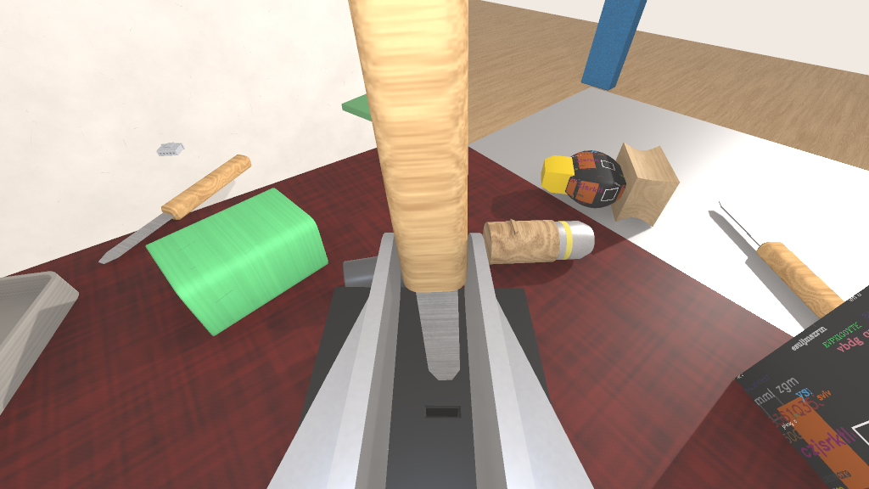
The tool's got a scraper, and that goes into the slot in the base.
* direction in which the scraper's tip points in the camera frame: [0.06, 0.72, 0.69]
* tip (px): (445, 379)
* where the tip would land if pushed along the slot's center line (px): (444, 391)

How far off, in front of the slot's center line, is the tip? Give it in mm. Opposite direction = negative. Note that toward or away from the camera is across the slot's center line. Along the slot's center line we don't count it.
-7.0

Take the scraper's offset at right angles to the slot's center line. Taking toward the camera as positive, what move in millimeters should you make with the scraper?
7.0 mm
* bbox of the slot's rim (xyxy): [425, 407, 459, 415]

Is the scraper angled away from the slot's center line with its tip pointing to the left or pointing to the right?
right

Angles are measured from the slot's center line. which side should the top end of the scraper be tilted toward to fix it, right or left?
right
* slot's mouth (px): (442, 411)

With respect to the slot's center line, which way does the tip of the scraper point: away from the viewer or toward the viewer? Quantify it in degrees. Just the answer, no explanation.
toward, 0.5°

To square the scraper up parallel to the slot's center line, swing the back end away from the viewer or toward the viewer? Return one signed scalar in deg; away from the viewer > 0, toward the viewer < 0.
-0.5

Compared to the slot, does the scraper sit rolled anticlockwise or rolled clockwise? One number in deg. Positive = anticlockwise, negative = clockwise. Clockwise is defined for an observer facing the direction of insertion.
0.0

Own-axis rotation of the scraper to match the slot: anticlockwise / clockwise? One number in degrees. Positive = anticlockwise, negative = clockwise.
0.0

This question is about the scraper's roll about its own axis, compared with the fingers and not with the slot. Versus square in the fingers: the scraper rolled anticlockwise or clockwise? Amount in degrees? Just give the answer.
0.0°
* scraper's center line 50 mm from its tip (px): (436, 286)
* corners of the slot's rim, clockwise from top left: (426, 407), (458, 407), (459, 415), (425, 415)

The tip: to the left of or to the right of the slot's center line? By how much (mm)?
right, 0.2 mm
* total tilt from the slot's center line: 4.3°
